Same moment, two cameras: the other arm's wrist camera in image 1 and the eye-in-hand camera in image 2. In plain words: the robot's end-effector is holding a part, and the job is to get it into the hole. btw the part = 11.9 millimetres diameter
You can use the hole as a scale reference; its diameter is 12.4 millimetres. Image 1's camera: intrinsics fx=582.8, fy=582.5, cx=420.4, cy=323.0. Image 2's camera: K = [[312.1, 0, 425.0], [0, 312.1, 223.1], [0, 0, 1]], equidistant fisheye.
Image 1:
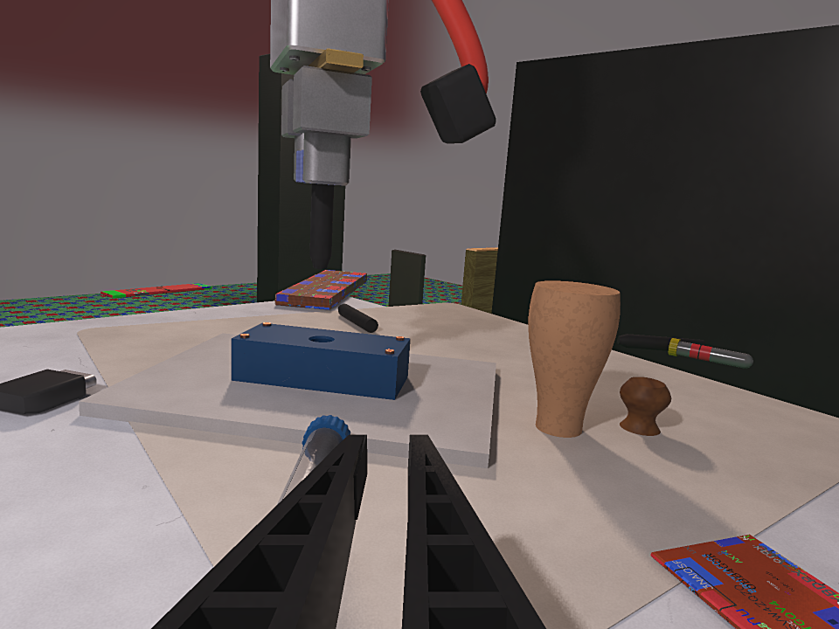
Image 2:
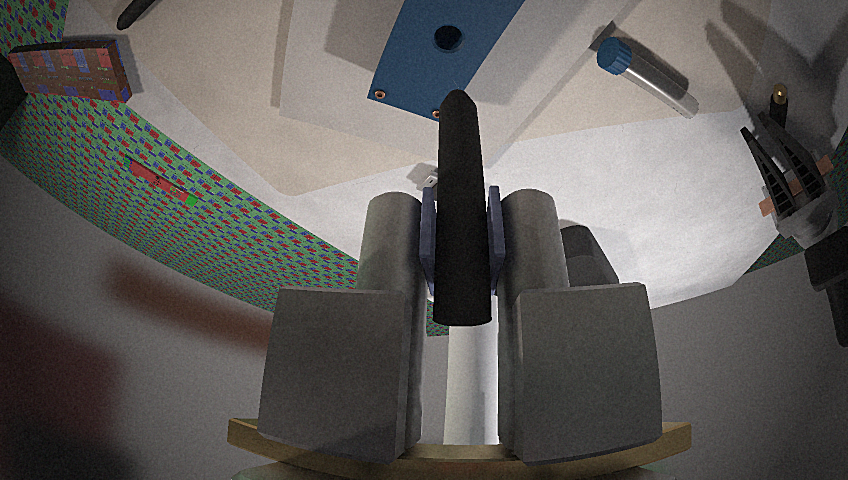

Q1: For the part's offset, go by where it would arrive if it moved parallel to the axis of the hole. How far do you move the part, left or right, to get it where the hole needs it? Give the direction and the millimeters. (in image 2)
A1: 2.5 mm left

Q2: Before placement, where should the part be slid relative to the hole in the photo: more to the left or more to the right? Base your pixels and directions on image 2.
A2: It should be slid more to the left.

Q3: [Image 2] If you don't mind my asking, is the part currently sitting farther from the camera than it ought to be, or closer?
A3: farther

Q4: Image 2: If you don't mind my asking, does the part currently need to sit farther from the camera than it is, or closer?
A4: closer
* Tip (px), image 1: (320, 268)
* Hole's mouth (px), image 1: (321, 339)
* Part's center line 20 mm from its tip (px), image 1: (321, 231)
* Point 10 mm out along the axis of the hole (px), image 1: (322, 322)
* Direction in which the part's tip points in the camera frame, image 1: [-0.07, 0.97, 0.22]
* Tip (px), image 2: (457, 97)
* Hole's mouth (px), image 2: (448, 38)
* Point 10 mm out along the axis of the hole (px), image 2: (448, 48)
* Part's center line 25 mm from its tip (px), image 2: (459, 150)
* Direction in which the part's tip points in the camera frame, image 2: [0.04, -0.86, 0.52]
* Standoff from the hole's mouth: 41.5 mm
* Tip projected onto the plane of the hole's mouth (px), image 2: (454, 44)
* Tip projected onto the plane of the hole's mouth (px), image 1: (317, 340)
